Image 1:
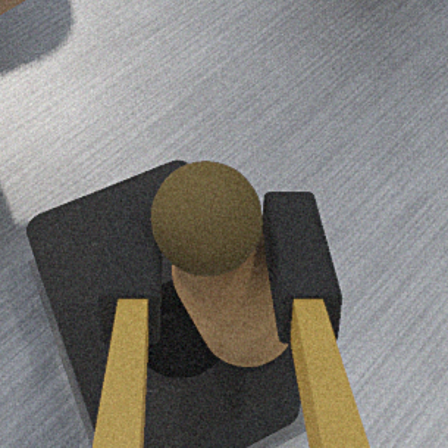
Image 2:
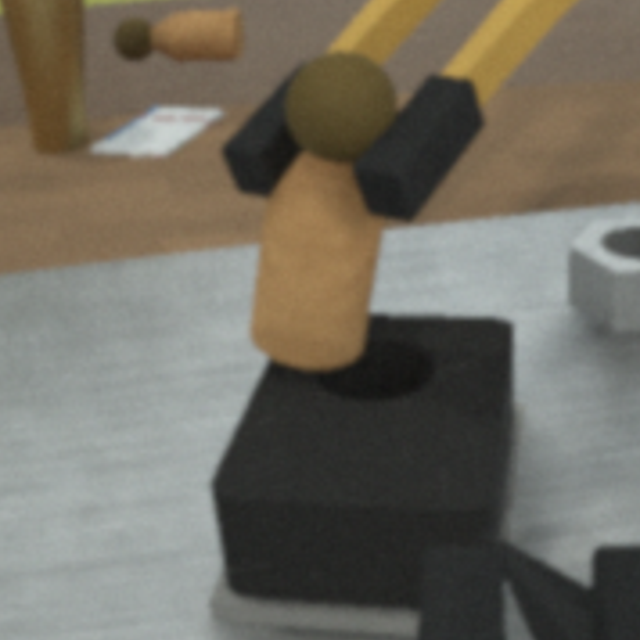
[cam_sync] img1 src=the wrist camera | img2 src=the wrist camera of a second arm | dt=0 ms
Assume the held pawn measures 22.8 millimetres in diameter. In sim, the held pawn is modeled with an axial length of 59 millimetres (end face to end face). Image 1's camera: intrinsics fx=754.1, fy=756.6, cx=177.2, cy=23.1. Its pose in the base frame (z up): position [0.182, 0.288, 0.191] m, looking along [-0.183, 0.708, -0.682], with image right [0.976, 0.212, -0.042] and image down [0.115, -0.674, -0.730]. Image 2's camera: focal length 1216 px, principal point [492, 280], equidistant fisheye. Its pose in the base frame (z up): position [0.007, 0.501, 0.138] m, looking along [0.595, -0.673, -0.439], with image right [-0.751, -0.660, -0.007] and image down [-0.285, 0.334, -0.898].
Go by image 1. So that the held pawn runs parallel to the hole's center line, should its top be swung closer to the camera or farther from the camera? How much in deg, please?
5.6 degrees farther
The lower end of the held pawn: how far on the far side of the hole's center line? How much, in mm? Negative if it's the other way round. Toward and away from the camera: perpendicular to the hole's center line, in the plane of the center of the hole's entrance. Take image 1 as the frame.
1.2
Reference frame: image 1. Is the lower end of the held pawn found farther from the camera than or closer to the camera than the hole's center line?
farther
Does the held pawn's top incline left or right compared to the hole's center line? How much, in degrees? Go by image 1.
10.3 degrees left
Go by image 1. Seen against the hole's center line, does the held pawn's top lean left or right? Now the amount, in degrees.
10.3 degrees left
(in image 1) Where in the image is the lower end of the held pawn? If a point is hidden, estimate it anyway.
[247, 315]
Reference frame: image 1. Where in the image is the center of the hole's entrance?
[180, 326]
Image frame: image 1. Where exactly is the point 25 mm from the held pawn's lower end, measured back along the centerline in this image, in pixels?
[229, 271]
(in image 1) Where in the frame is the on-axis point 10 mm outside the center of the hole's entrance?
[179, 306]
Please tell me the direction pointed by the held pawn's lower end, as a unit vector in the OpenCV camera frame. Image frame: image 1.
[0.22, 0.65, 0.73]
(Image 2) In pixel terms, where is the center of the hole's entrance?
[374, 369]
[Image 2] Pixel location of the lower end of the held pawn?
[306, 339]
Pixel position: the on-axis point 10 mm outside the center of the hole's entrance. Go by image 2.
[372, 323]
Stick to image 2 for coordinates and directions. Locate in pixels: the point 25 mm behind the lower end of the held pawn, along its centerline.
[323, 226]
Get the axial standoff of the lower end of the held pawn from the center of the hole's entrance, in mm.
2.9
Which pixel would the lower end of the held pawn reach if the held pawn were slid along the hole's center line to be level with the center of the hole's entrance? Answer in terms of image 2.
[307, 352]
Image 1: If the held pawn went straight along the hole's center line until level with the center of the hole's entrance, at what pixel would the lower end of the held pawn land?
[247, 321]
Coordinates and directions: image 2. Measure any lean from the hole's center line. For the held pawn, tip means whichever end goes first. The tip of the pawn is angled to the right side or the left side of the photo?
It is angled to the left side.
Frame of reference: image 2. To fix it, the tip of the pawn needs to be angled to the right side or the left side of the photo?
It needs to be angled to the right side.
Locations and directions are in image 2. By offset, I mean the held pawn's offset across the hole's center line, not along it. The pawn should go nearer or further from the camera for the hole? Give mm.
Nearer, 8.7 mm.
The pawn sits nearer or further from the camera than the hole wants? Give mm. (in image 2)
Further, 8.7 mm.
